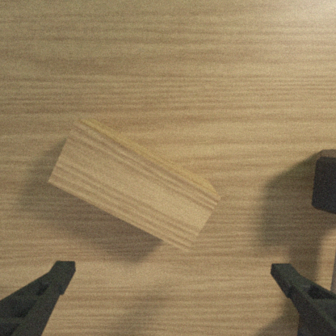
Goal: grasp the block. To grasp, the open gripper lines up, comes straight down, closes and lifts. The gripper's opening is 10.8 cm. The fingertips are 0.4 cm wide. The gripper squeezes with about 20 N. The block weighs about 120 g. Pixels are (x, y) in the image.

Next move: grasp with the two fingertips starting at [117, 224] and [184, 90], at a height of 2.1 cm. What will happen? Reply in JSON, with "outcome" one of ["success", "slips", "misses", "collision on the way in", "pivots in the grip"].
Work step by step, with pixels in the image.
Way in: clear.
The fingers overlap it by 2.5 cm from their tips.
Width at the pads: 4.3 cm
Once gripped, the pads press on it head-on.
Weight: about 120 g
Center of mass: [137, 181], 0.1 cm horizontally from the middle of where it's gripped
The pads can hold that.
Answer: {"outcome": "success"}
